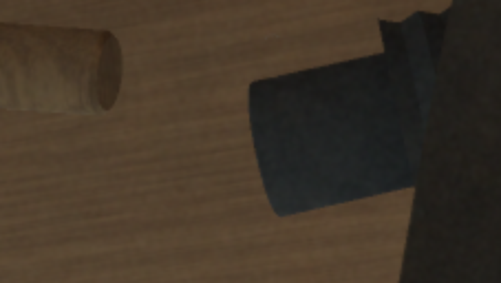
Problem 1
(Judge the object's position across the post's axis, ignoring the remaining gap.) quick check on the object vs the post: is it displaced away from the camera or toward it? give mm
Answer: toward the camera, 6 mm
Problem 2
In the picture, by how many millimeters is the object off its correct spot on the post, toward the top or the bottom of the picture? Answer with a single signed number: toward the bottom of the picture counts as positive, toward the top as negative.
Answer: +10 mm
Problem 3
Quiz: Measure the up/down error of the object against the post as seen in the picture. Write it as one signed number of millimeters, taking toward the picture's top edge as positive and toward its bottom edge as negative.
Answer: -10 mm
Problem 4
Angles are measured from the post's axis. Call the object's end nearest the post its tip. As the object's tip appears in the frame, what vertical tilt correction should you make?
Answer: Tip tilted up
